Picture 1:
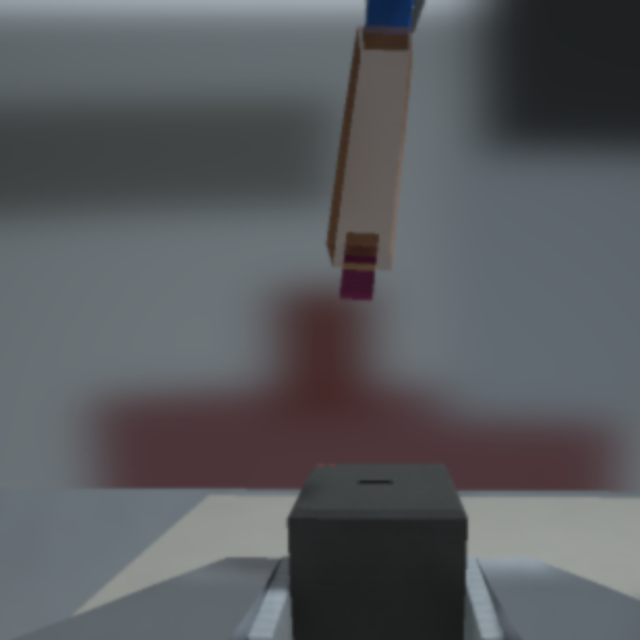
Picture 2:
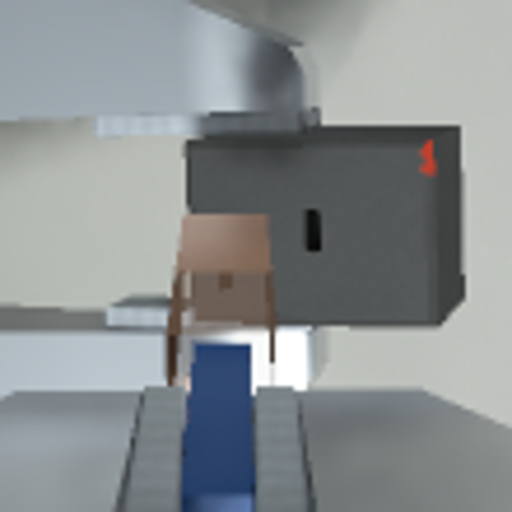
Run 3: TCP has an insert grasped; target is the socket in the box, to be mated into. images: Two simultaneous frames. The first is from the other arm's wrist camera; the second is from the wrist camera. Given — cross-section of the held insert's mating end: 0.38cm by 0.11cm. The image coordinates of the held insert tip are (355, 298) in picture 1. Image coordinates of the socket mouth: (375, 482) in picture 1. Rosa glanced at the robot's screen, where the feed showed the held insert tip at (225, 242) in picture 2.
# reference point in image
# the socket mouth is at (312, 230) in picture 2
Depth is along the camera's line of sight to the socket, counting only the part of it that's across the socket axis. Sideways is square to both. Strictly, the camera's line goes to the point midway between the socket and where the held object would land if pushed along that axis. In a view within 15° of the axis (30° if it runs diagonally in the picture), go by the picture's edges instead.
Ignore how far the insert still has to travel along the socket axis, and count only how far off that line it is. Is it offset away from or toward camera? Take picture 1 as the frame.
Toward

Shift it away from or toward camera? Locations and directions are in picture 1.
Away

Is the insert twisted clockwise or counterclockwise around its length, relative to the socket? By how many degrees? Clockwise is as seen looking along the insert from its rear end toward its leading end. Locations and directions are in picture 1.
Can't tell exactly from this view: probably between 21° clockwise and 8° counterclockwise. A closer look or another angle would help.

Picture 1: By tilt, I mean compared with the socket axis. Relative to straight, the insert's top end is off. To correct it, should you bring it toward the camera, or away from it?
toward

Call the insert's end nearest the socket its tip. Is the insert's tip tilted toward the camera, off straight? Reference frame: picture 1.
Yes.

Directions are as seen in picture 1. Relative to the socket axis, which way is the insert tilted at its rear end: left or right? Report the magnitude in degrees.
Right, 5°

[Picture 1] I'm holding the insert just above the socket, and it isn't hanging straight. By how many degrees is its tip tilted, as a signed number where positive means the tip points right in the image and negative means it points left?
-5°

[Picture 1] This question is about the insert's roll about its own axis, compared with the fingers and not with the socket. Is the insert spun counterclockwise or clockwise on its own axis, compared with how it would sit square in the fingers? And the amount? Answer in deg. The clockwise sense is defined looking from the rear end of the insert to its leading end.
Unclear from this view: somewhere between 22° clockwise and 7° counterclockwise. I'd look again from closer, or from another side.

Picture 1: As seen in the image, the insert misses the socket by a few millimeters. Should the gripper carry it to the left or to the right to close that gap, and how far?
To the right, 2.2 mm

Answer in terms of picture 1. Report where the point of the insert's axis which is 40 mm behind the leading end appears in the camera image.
(386, 36)

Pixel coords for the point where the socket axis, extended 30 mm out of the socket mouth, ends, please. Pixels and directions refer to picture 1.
(375, 230)

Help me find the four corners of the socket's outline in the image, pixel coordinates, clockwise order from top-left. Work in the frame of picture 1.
(357, 480), (393, 480), (393, 483), (357, 483)

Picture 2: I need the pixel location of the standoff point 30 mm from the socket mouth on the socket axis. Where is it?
(212, 285)

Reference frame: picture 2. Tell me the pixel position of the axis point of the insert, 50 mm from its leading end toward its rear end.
(220, 458)

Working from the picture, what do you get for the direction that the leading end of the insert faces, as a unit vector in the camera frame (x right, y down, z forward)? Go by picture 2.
[-0.01, -0.25, 0.97]

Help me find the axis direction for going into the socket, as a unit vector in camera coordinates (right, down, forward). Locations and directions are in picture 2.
[0.30, -0.18, 0.94]

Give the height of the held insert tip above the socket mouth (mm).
21.9 mm

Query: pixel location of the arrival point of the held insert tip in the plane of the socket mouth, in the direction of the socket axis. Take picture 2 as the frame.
(296, 208)

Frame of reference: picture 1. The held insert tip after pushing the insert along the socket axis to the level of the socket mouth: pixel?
(356, 485)

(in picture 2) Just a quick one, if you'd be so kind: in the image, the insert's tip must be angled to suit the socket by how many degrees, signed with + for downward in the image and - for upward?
+12°

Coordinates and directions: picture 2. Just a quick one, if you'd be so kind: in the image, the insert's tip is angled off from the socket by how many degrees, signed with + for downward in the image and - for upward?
-12°

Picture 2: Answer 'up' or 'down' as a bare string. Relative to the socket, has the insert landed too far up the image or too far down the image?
up
